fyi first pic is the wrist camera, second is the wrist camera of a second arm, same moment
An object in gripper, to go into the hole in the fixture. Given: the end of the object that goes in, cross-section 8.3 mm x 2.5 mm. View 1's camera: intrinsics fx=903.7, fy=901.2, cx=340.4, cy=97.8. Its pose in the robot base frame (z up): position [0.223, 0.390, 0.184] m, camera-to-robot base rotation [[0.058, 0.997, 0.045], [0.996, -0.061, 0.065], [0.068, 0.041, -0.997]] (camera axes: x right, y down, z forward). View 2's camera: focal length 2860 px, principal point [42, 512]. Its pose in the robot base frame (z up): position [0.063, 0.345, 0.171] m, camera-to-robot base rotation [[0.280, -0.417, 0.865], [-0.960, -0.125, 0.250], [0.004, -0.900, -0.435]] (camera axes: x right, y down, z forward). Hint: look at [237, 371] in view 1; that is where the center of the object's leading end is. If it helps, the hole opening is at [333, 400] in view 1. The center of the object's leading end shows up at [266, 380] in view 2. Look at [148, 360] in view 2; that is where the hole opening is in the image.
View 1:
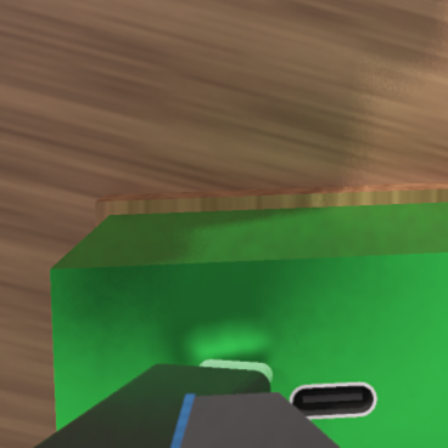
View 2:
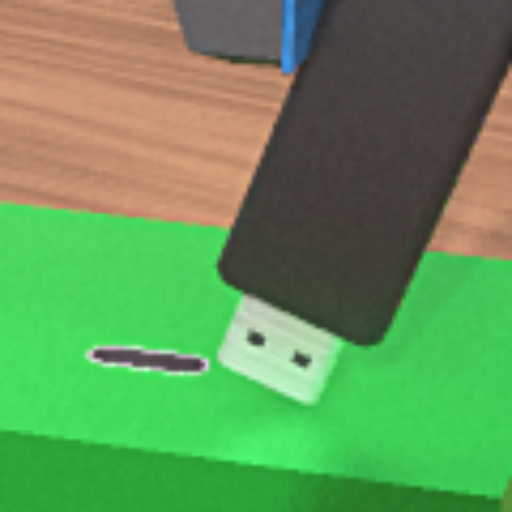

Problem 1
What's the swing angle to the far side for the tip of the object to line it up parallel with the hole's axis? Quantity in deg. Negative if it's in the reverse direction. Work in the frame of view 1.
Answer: -0.4
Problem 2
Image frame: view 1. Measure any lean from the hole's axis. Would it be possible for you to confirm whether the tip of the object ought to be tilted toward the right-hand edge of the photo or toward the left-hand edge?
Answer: It ought to be tilted toward the left-hand edge.
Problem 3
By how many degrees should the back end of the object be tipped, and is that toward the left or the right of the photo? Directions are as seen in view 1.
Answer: 19.6°, toward the right.
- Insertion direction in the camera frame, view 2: [0.00, 0.90, 0.43]
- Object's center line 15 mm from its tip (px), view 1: [174, 425]
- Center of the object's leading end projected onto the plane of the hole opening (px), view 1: [237, 367]
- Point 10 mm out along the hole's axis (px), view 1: [339, 438]
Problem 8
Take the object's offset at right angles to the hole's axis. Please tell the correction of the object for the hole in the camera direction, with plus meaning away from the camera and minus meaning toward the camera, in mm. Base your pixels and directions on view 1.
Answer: +4.2 mm
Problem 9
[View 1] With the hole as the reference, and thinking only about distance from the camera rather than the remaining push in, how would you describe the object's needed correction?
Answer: Further from the camera
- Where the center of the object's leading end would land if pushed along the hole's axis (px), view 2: [265, 398]
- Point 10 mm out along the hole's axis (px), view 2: [151, 237]
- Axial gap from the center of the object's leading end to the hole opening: 1.5 mm
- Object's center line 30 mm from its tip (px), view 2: [422, 23]
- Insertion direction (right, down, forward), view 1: [-0.07, -0.04, 1.00]
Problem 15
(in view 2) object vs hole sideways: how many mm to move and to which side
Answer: 9.0 mm, left
